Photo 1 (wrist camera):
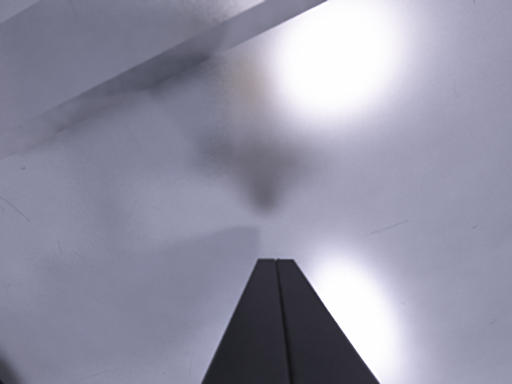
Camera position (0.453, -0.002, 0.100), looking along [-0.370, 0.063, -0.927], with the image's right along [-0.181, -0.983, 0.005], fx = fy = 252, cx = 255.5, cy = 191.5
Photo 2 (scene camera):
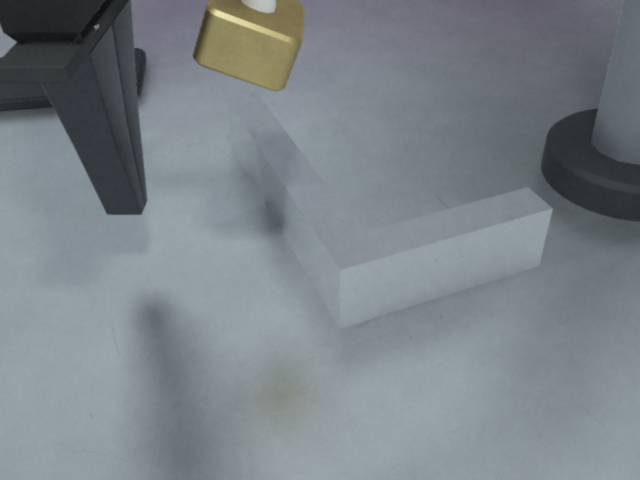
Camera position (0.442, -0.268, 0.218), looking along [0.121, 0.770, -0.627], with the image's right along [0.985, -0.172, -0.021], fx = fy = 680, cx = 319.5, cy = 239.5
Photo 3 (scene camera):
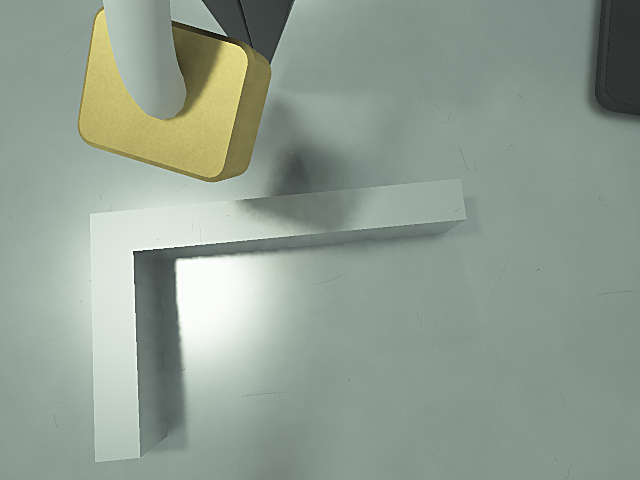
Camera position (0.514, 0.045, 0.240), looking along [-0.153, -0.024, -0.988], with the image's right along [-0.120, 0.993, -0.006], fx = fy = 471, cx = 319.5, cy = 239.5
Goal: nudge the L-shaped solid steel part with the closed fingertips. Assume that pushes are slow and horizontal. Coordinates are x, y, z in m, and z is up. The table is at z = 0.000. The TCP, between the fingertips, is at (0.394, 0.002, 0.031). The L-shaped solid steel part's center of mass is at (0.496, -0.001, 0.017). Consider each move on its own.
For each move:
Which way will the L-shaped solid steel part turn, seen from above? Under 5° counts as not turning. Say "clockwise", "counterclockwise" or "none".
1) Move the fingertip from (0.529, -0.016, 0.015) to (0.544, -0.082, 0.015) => clockwise
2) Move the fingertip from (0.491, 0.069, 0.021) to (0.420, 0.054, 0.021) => counterclockwise
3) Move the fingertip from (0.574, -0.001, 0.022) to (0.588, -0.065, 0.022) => clockwise
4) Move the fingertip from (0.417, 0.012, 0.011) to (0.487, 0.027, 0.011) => clockwise
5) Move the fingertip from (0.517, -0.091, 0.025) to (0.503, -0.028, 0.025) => none
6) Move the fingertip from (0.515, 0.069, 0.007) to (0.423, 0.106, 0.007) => counterclockwise
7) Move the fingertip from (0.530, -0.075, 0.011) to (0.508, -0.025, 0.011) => none
